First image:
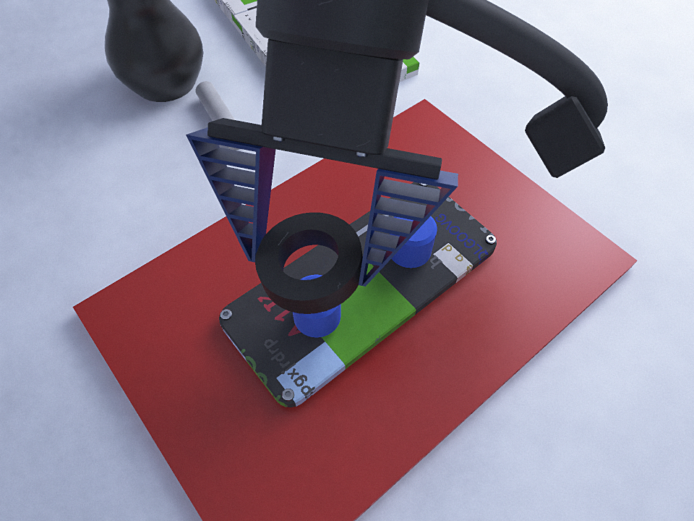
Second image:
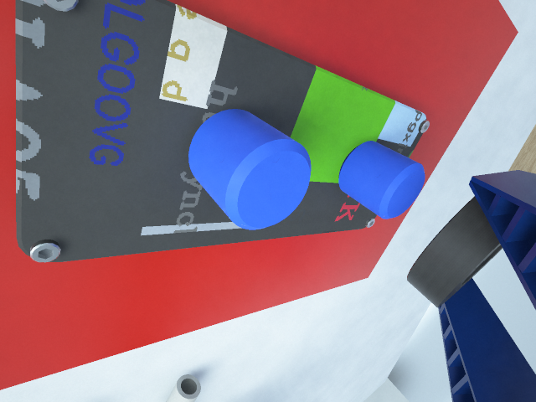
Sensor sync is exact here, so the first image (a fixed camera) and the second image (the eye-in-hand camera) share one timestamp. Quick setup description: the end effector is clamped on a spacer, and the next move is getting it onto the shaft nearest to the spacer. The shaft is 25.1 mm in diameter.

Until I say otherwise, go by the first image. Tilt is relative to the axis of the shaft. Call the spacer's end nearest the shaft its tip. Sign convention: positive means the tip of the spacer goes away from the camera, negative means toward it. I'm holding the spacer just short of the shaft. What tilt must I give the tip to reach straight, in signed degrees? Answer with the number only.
3
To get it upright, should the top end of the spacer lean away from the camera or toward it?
toward
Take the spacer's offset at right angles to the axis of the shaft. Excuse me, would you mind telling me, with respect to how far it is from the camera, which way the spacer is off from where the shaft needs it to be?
Too far from the camera
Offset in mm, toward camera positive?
-1.7 mm
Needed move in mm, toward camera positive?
1.7 mm
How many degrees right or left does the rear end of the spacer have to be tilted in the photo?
6° right.
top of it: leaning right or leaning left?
left
